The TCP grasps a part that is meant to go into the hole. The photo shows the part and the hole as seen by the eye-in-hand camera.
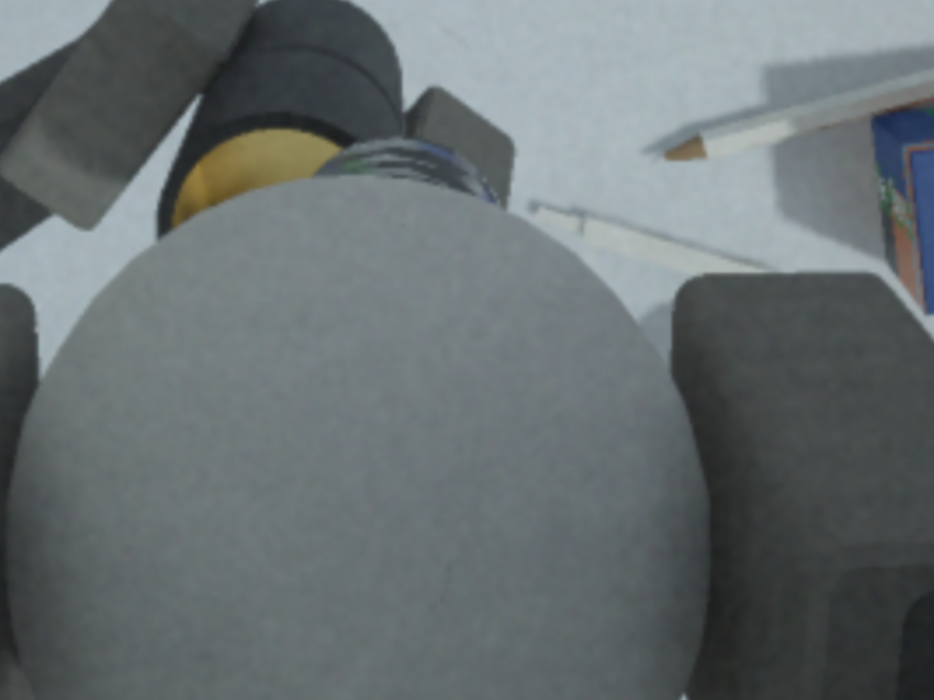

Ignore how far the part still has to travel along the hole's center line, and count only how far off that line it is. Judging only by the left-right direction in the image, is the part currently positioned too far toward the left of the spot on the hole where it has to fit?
No
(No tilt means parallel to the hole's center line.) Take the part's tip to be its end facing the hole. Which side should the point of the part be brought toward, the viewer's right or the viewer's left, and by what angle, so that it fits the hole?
The viewer's left, 3°
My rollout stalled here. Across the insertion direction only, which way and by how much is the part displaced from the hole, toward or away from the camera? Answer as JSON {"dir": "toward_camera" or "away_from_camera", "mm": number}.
{"dir": "toward_camera", "mm": 3.0}
